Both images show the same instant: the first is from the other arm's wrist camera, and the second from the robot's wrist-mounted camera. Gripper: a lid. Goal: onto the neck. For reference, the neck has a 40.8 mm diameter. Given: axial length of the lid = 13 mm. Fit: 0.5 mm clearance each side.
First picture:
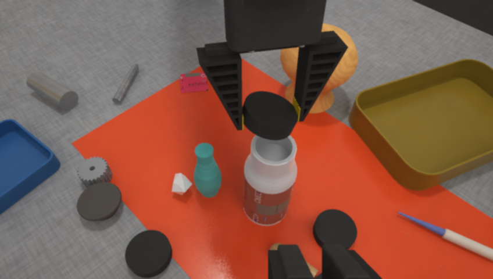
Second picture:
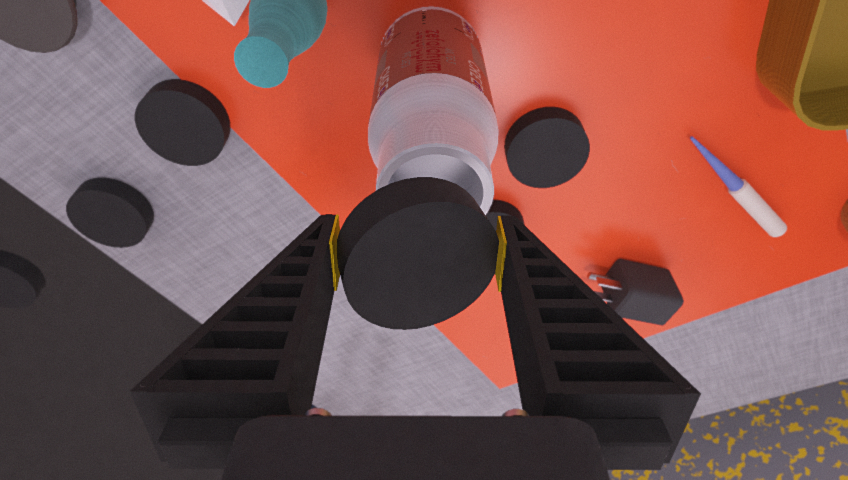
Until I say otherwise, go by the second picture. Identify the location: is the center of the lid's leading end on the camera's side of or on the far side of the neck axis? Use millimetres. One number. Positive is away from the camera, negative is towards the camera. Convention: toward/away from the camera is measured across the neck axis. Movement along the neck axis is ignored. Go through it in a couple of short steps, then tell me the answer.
The second picture: leading end at (411, 243), neck at (434, 195)
The first picture: leading end at (266, 120), neck at (273, 145)
Let g be the gap along the axis, d the offset away from the second picture's camera, and s the offset to the right in the second picture
s ≈ -7.4 mm
In the second picture it looks 13.8 mm out along the axis: 0.6 g + 0.8 d + 0.03 s = 13.8
In the first picture it looks 19.7 mm out along the axis: 0.61 g - 0.74 d + 0.29 s = 19.7
Solving: g = 29.9 mm, d = -4.9 mm
=> -4.9
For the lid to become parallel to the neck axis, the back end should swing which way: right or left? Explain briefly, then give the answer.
Leading end at (411, 243)
10 mm back along its center line: (421, 264)
If it were straight, that would be at (411, 267)
The difference has a component of 10.0 px right
At about 3.56 px/mm, that's 10.0 / 3.56 = 2.8 mm
Its back end leans asin(2.8 / 10) = 16° that way, so its leading end points left
=> Left
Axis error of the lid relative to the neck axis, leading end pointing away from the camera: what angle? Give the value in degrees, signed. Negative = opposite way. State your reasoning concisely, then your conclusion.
Leading end at (411, 243)
10 mm back along its center line: (421, 264)
If it were straight, that would be at (411, 267)
The difference has a component of 1.8 px towards the camera
At about 2.53 px/mm, that's 1.8 / 2.53 = 0.7 mm
Its back end leans asin(0.7 / 10) = 4° that way, so its leading end points away from the camera
=> 4
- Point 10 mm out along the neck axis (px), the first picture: (274, 139)
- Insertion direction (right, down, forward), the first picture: [-0.02, 0.62, 0.79]
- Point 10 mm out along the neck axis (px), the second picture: (435, 214)
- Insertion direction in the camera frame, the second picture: [0.00, -0.67, 0.75]
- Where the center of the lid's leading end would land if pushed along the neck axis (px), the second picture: (413, 183)
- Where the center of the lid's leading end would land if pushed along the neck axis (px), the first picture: (264, 142)
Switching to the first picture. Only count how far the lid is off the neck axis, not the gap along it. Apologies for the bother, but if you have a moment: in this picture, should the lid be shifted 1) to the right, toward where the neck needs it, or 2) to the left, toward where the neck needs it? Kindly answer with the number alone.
1
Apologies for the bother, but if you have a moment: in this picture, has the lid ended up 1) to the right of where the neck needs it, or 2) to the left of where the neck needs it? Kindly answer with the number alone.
2
